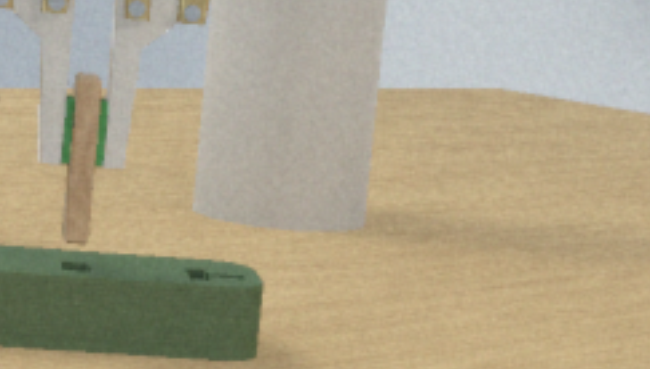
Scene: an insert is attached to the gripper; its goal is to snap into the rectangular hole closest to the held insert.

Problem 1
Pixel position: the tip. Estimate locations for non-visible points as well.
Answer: (74, 239)
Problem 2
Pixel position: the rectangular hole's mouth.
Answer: (76, 265)
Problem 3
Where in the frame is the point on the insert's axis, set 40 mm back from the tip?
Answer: (87, 95)
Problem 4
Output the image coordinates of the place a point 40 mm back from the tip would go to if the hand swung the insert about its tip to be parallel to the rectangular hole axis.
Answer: (87, 94)
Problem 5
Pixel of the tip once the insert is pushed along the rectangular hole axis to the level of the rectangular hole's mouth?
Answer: (72, 264)
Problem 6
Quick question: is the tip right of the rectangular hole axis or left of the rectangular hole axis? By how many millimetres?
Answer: Left, 1.1 mm
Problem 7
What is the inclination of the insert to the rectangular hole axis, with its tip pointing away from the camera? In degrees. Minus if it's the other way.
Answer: 2
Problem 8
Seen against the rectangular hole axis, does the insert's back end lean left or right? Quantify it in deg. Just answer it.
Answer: 0°
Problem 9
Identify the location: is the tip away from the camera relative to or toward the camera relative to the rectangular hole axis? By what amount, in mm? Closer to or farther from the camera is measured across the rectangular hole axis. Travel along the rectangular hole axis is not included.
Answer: Can't tell exactly from this view: somewhere between 9.0 mm toward and 8.0 mm away. A closer look or another angle would help.
